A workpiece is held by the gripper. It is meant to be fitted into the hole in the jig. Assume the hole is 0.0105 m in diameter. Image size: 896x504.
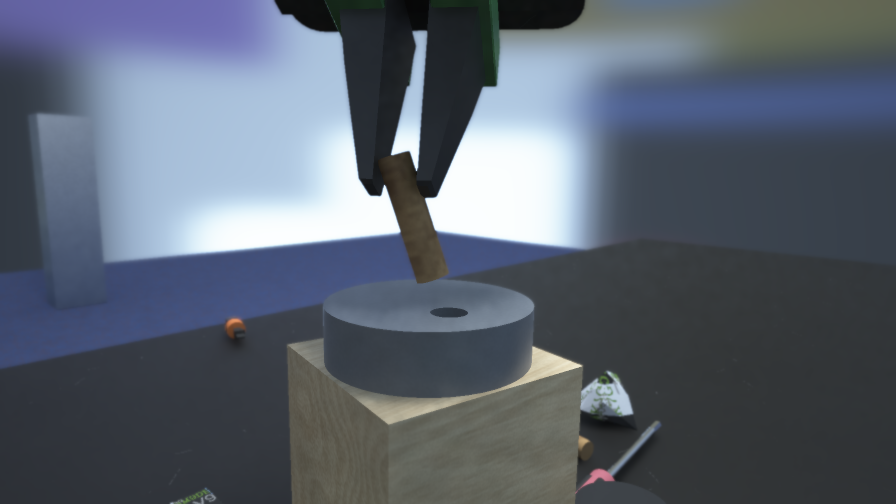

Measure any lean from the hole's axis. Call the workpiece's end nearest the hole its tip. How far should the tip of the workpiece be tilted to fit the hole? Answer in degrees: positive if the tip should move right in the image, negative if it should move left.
-18.5°

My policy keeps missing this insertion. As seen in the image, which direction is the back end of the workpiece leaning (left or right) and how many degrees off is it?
Left, 18.5 degrees

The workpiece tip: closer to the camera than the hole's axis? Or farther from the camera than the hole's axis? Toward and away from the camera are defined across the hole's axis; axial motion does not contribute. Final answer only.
Farther

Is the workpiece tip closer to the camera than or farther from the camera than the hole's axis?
Farther

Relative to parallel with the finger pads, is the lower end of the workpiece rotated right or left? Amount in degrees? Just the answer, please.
19.0 degrees right

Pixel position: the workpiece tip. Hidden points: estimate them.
[433, 277]

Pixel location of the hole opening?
[449, 312]

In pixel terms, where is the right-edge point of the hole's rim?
[467, 312]

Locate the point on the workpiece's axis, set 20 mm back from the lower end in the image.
[412, 213]

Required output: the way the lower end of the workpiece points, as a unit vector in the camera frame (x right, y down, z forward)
[0.30, 0.95, 0.12]

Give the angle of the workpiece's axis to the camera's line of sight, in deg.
80.8

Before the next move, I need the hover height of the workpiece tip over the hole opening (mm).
7.4

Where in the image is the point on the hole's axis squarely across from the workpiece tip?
[449, 286]

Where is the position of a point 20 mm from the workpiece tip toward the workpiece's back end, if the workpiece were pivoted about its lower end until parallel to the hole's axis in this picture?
[434, 210]

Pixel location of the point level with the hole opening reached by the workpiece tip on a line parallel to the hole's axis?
[432, 302]
